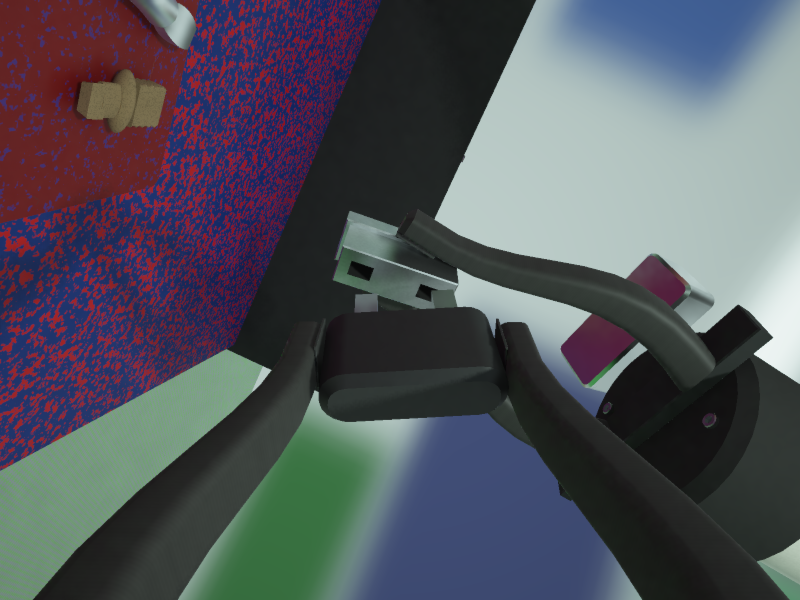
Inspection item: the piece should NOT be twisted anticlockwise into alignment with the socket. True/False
True

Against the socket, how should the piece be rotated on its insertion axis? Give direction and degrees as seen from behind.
Clockwise 22°

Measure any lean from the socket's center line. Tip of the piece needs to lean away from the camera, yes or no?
Yes

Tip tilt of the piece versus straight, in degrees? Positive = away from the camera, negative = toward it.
-2°

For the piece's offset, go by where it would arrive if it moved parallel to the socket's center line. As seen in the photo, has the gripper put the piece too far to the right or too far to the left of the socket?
It has put it too far to the right.

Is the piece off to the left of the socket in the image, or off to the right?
It's off to the right.

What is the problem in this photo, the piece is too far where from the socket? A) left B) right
B

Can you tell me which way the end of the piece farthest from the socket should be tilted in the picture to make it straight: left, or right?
Left

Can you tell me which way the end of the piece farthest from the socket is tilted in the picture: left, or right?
Right

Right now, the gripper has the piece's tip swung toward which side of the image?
Left
